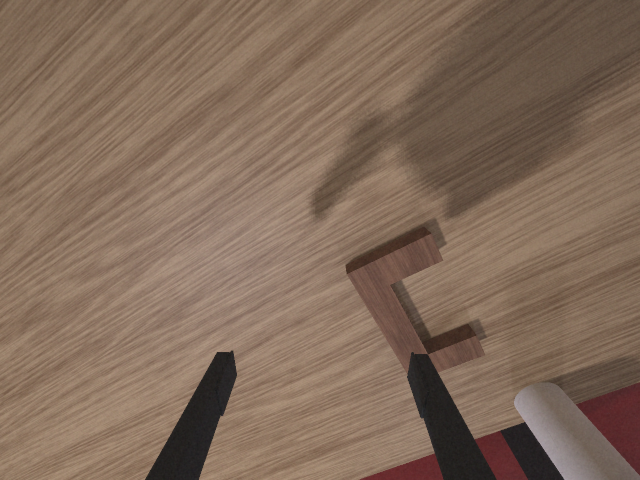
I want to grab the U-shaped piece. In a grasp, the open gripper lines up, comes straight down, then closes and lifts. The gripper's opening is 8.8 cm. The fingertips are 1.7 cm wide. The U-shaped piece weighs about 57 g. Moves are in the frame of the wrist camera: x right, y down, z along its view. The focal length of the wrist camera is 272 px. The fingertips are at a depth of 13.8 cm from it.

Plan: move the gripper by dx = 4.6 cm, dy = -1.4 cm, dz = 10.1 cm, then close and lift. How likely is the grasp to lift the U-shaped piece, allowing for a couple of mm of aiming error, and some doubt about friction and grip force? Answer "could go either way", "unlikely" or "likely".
likely
